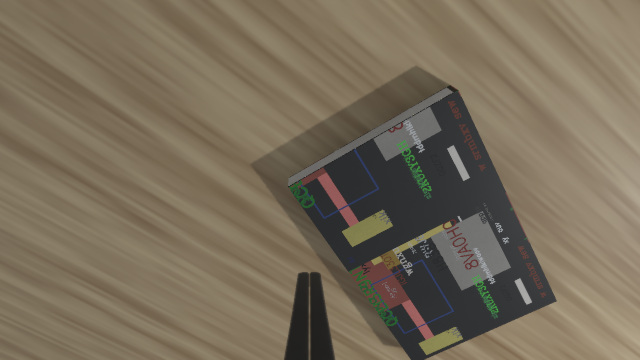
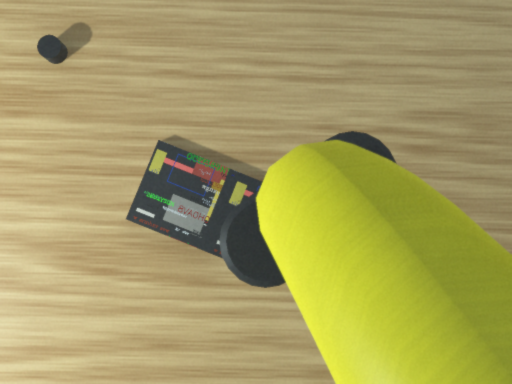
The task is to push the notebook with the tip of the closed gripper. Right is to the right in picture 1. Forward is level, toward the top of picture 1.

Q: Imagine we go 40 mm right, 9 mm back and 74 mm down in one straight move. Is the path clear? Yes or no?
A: Yes
